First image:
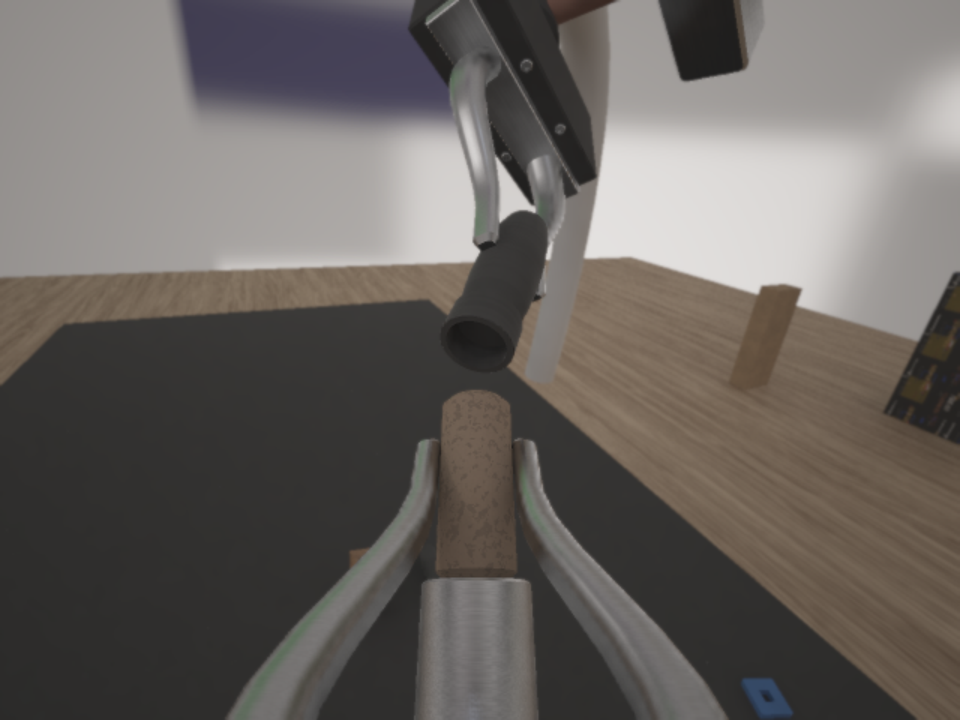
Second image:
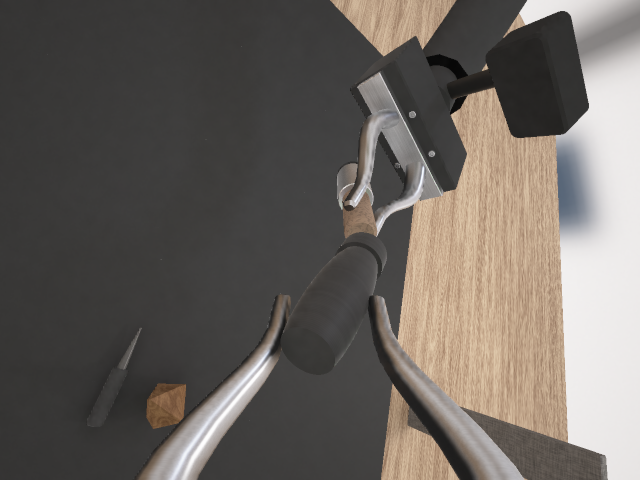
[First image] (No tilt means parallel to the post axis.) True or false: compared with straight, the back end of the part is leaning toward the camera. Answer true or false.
false
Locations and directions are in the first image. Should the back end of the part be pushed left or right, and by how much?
Left, 16°
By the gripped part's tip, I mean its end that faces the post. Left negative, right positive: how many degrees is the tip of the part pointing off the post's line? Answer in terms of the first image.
-16°
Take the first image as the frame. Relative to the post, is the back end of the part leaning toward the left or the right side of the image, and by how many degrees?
Toward the right side, 16 degrees
